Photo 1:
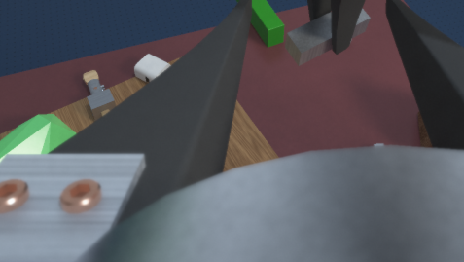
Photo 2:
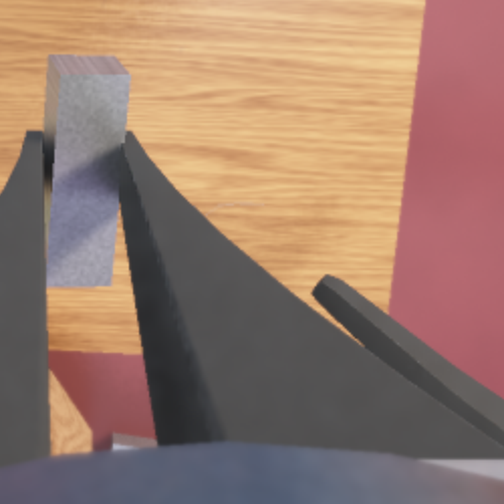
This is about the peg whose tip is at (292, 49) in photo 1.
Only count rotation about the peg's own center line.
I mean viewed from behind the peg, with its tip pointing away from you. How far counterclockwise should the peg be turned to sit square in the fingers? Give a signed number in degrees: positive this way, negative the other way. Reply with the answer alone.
-9
